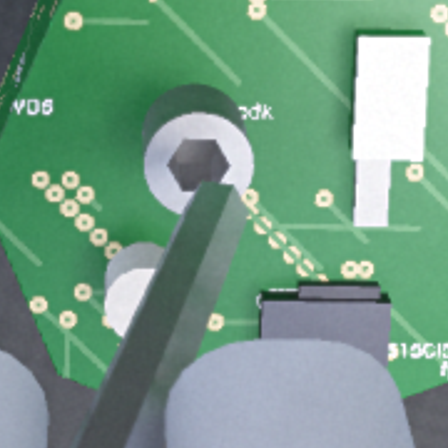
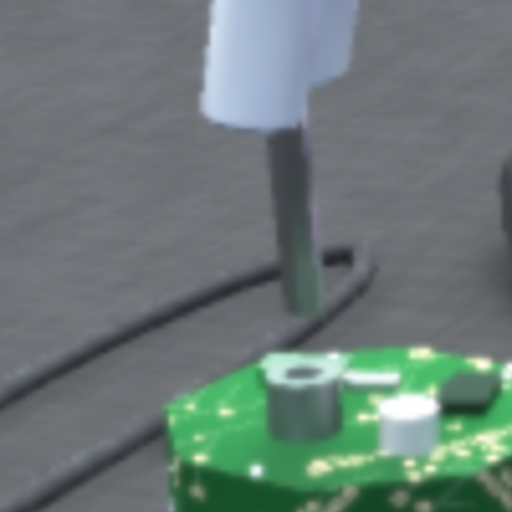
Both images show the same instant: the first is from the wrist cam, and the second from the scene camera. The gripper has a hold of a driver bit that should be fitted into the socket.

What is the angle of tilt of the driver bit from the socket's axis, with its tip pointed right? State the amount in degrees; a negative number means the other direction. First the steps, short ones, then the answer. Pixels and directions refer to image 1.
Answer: Tip at (218, 207)
20 mm back along its center line: (155, 355)
If it were straight, that would be at (244, 357)
The difference has a component of 87.3 px left
At about 17.47 px/mm, that's 87.3 / 17.47 = 5.0 mm
Its tail end leans asin(5.0 / 20) = 14° that way, so its tip points right
Answer: 14
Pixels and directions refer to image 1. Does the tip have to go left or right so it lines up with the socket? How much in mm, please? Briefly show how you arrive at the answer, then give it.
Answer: Tip at (218, 207), socket at (198, 165)
Gap along the axis ≈ 6.9 mm
Pushed straight in, it lands at (211, 168)
Its miss has a component of 12.0 px right
Scale that way ≈ 13.23 px/mm
Offset = 12.0 / 13.23 = 0.9 mm
Answer: Left, 0.9 mm
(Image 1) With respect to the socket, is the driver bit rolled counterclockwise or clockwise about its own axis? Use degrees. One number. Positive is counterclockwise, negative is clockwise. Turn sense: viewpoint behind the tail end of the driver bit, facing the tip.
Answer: 1
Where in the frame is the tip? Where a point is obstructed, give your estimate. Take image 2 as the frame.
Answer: (304, 308)
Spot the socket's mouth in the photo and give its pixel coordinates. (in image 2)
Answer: (302, 372)
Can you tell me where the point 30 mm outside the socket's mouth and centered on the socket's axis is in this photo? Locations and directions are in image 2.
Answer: (292, 96)
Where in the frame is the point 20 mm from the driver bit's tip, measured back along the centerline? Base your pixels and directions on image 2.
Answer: (289, 142)
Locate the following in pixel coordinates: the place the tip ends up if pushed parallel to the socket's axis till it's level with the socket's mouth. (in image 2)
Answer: (307, 369)
